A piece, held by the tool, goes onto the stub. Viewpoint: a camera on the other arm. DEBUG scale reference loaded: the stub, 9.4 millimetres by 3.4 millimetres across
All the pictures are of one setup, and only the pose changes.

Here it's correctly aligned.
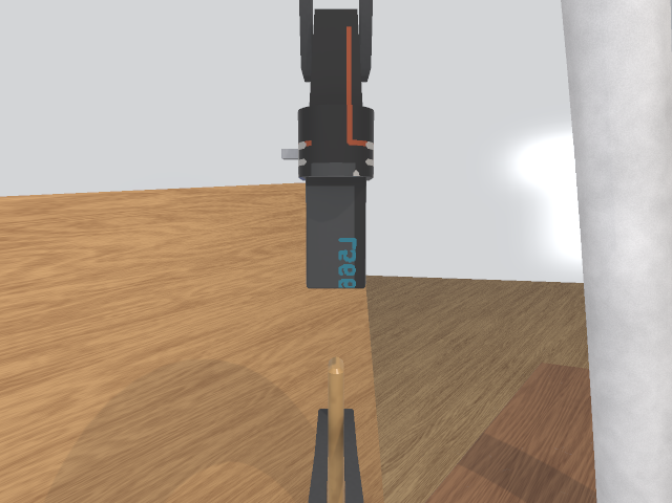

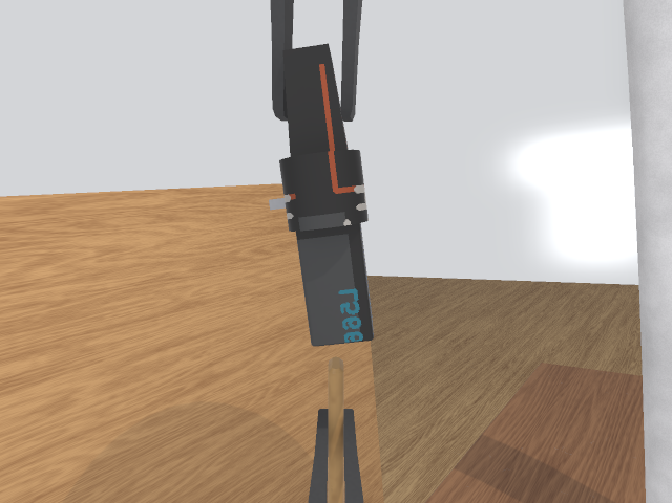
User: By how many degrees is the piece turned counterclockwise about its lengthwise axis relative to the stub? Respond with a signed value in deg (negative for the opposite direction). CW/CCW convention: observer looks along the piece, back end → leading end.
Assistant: -3
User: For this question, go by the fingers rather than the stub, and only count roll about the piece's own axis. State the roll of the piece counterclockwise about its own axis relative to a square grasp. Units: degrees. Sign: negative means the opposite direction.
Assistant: 4
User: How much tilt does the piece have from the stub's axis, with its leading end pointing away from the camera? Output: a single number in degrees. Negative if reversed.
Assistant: 1
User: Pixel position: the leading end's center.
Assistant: (344, 330)
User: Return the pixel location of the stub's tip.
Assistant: (336, 362)
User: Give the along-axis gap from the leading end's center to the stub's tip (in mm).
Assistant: 9.1 mm

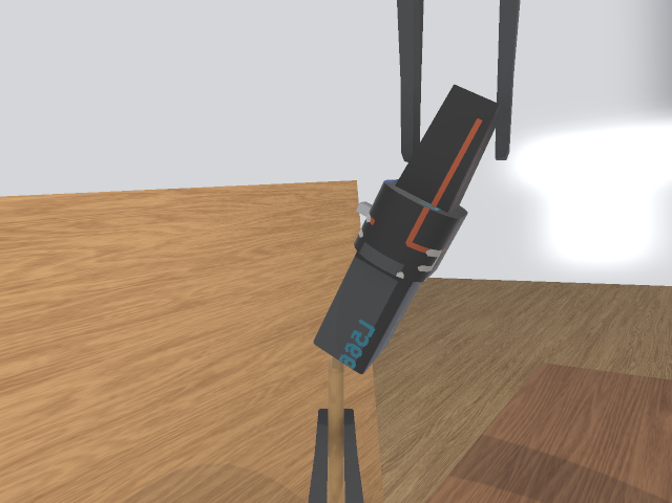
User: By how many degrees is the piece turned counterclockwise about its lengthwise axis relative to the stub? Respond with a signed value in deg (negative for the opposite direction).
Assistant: -21
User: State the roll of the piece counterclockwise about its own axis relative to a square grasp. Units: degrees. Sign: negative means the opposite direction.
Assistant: -1
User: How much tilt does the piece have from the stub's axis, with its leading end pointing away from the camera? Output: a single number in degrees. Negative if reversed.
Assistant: 14
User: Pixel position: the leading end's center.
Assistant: (351, 344)
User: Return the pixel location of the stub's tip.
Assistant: (336, 362)
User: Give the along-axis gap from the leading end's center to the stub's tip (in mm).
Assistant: 5.1 mm

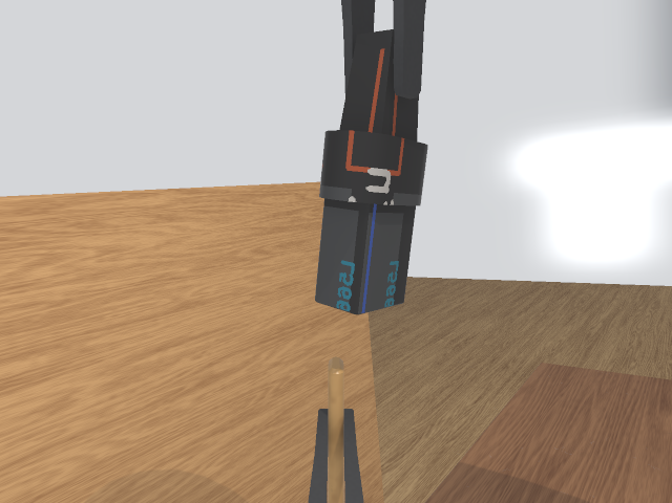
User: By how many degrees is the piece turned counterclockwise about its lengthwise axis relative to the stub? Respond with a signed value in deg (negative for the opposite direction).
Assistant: -40
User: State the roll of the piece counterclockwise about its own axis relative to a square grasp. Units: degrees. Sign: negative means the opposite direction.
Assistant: 4
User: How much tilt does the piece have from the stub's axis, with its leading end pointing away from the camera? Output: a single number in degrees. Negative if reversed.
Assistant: 3
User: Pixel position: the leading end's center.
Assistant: (360, 302)
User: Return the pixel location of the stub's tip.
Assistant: (336, 362)
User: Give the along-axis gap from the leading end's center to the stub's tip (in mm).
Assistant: 13.5 mm

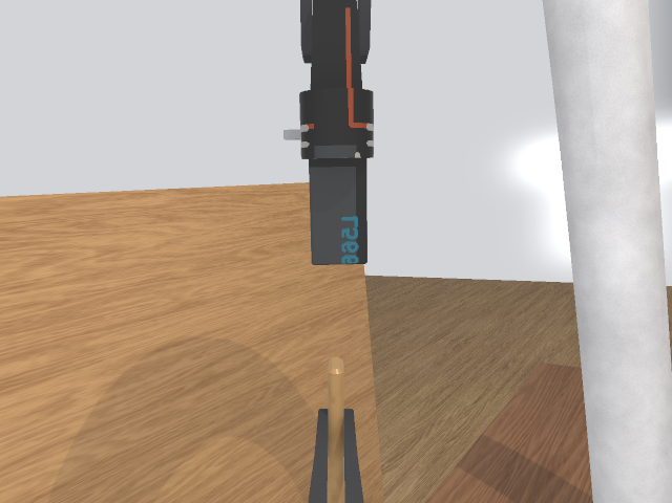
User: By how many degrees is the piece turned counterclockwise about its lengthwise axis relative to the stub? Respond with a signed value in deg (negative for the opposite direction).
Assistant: 1
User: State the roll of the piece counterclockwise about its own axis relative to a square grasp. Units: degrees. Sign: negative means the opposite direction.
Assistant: 0
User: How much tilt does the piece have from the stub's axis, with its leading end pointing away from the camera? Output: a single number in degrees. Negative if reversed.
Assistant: 5
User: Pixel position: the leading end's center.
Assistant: (338, 256)
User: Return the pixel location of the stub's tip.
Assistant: (336, 362)
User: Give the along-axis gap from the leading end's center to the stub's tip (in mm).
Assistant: 22.8 mm

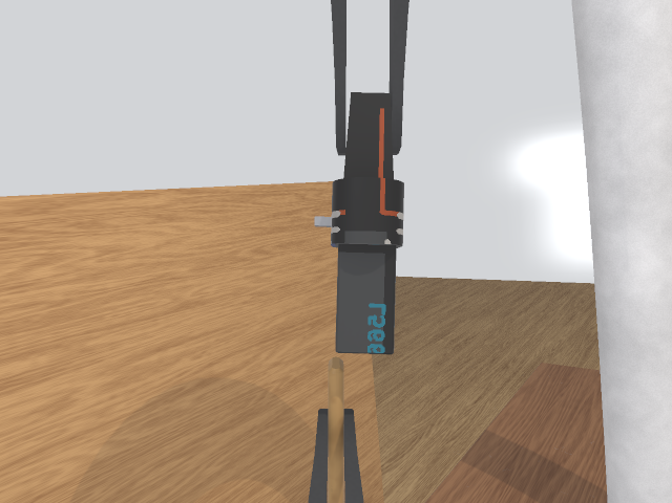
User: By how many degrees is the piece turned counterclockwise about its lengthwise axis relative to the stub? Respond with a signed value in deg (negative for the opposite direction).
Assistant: -1
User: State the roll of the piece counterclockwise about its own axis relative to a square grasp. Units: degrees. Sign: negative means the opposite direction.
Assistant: 0
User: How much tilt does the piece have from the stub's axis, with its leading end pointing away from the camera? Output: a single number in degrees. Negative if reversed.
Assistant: -8
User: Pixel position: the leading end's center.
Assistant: (362, 346)
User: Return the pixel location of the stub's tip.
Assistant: (336, 362)
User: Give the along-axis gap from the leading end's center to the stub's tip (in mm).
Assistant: 3.7 mm

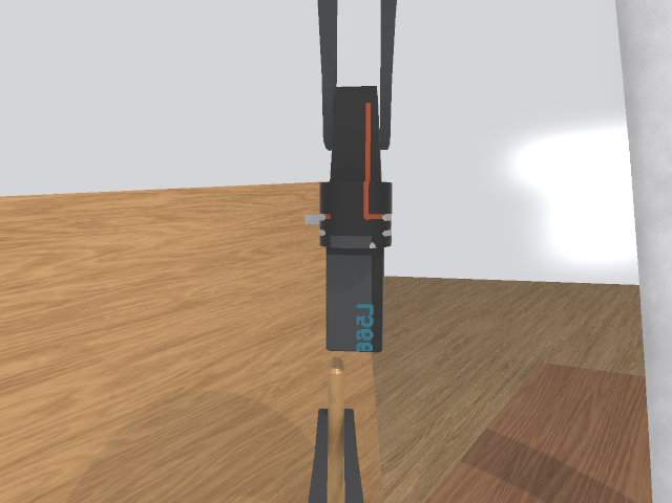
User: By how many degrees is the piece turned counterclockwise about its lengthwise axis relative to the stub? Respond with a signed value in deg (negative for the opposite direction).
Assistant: -6
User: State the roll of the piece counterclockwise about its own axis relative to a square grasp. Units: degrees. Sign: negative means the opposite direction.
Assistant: 0
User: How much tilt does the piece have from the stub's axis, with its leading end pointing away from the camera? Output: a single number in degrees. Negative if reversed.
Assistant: 0
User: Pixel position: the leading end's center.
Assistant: (356, 339)
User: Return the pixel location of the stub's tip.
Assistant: (336, 362)
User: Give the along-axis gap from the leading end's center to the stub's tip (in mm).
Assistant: 4.3 mm
